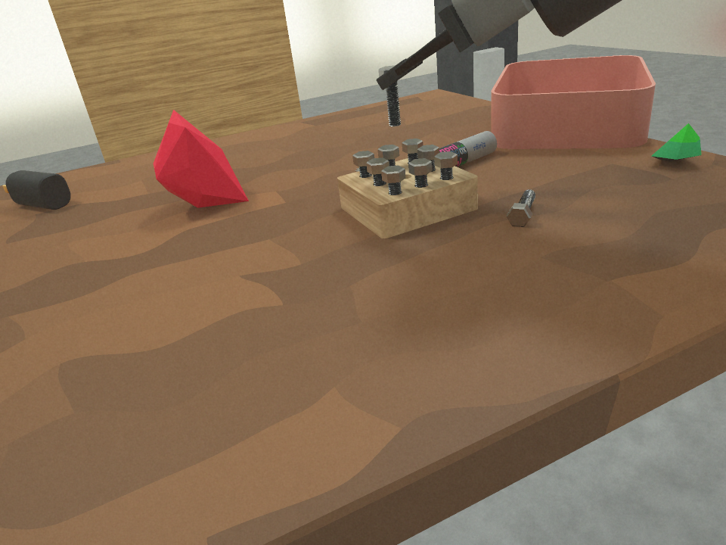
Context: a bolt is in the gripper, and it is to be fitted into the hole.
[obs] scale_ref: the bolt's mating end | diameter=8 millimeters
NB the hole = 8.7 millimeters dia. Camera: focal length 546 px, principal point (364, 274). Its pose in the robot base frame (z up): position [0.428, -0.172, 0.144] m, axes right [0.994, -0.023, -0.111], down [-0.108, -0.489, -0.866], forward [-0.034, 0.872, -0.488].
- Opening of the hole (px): (405, 176)
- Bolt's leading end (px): (395, 125)
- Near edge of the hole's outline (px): (405, 178)
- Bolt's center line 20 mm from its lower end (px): (392, 93)
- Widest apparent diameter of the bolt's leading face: 12 px
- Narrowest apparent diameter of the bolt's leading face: 3 px
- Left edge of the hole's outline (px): (398, 177)
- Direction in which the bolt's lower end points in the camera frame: [0.11, 0.87, 0.47]
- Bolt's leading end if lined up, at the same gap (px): (401, 128)
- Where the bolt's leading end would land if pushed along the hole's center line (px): (398, 172)
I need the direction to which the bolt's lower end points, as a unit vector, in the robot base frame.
[0.00, -0.02, -1.00]
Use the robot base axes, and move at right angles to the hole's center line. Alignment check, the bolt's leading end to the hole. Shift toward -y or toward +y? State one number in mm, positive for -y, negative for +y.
10
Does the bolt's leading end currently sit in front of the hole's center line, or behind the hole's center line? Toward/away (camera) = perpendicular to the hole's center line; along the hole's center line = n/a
Behind
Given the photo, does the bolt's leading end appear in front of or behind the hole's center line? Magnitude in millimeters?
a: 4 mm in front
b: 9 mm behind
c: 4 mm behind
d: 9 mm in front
b
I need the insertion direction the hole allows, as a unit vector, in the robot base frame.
[0.00, 0.00, -1.00]
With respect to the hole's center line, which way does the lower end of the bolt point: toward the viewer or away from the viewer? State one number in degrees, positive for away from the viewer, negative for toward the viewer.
-1
